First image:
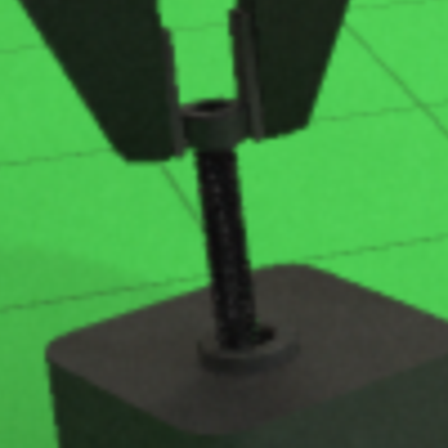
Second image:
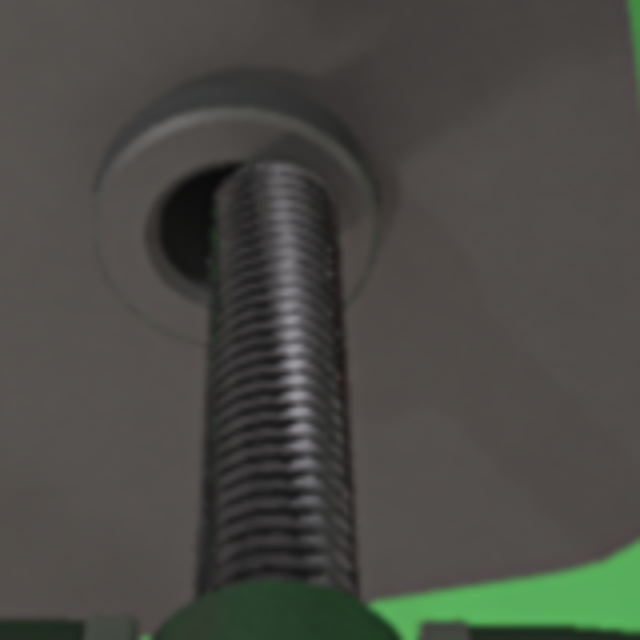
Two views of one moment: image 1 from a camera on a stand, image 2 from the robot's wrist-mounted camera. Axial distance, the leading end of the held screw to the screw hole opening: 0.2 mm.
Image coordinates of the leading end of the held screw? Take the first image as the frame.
(238, 341)
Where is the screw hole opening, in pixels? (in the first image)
(247, 335)
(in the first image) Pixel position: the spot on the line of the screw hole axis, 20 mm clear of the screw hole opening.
(231, 198)
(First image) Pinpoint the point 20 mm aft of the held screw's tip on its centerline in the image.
(221, 204)
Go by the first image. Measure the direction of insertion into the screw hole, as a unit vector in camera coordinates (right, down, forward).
[0.06, 0.95, 0.30]
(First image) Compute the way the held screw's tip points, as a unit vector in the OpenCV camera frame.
[0.07, 0.95, 0.31]
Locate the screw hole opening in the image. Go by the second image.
(235, 238)
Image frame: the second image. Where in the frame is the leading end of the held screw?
(276, 211)
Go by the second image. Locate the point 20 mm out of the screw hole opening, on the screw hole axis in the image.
(222, 529)
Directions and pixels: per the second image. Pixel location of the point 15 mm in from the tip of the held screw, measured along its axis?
(276, 415)
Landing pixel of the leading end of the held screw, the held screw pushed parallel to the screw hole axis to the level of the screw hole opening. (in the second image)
(276, 209)
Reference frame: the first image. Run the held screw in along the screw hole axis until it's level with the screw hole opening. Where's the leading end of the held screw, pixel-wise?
(238, 342)
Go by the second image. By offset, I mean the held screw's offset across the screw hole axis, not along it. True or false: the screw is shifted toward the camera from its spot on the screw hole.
True
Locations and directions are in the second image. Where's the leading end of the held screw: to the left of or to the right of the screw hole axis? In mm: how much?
1.9 mm right
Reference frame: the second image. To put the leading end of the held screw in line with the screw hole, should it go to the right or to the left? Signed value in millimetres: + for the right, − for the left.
-1.9
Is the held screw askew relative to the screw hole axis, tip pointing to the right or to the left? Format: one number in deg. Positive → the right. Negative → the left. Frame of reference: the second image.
0
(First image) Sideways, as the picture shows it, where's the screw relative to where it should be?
Too far left
